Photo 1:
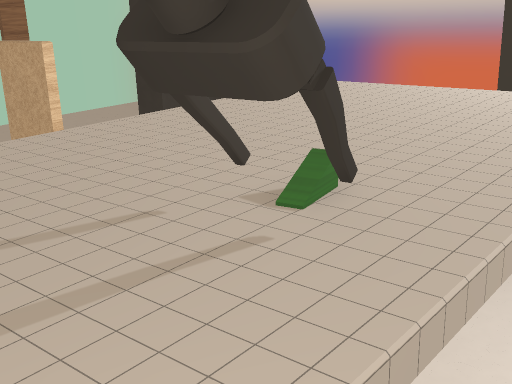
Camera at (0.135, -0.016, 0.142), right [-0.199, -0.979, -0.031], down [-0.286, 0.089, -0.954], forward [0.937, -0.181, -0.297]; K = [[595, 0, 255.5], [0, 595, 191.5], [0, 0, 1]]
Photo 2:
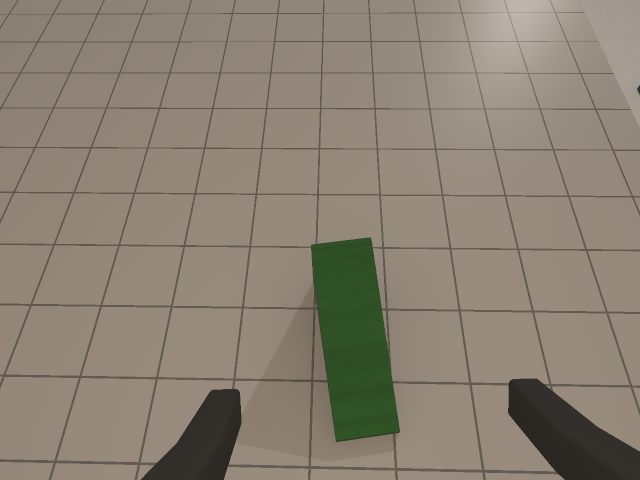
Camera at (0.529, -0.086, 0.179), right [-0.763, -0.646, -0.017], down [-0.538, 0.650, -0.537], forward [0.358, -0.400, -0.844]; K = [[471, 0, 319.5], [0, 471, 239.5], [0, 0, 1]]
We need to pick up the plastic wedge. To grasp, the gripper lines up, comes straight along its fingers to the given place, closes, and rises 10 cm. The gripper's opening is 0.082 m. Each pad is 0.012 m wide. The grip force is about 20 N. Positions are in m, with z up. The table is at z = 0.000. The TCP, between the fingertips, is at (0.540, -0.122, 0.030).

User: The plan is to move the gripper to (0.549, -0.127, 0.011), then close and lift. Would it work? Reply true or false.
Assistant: false
